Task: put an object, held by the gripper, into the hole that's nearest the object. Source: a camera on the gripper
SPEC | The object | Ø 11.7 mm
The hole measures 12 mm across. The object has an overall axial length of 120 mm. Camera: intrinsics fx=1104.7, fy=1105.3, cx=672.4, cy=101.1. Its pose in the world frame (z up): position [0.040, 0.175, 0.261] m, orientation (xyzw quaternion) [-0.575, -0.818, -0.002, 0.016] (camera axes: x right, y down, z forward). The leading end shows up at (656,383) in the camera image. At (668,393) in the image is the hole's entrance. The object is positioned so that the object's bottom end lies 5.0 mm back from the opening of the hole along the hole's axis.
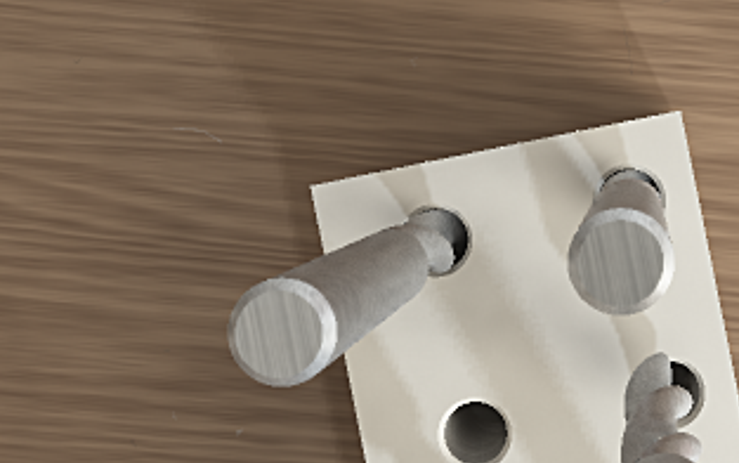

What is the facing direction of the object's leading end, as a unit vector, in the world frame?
[0.02, 0.01, -1.00]
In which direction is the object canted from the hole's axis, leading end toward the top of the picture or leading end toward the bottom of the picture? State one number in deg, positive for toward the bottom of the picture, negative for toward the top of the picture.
1
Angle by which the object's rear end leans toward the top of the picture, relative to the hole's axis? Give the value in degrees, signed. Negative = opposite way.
1
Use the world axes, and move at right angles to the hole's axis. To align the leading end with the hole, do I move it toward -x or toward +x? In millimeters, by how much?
2.2 mm +x
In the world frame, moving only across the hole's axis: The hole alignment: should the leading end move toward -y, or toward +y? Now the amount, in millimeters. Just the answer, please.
3.2 mm +y
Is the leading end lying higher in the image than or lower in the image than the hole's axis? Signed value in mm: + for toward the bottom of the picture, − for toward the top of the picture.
-3.1
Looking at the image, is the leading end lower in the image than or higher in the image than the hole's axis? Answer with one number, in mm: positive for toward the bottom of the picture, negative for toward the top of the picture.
-3.1
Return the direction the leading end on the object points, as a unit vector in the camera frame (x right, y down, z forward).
[-0.03, 0.04, 1.00]
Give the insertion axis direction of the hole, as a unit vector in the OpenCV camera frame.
[-0.03, 0.01, 1.00]
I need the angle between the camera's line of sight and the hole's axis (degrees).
14
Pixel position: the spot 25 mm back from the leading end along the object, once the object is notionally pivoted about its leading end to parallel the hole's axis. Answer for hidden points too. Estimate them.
(659,420)
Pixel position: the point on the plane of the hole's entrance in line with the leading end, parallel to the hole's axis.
(656,377)
